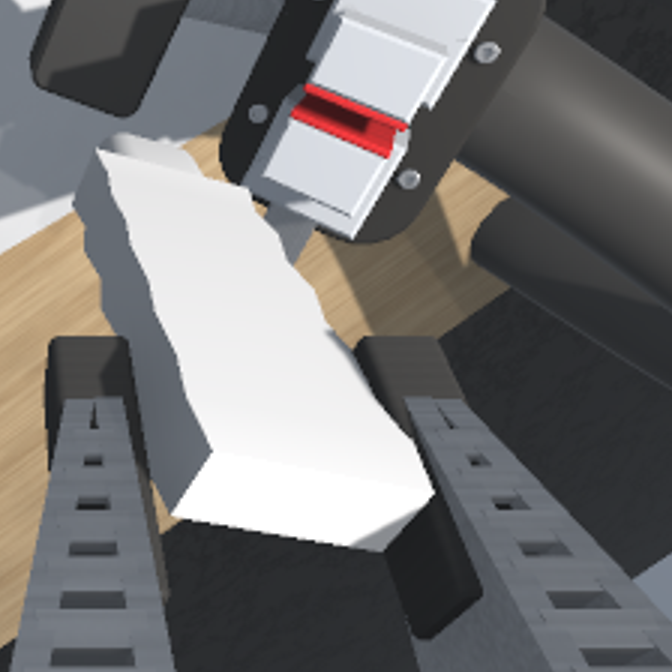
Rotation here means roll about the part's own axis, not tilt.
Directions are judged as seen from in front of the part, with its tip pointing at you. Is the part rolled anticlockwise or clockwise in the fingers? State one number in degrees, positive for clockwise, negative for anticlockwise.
-17

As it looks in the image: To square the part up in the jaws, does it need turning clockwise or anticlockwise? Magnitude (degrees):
anticlockwise, 17°
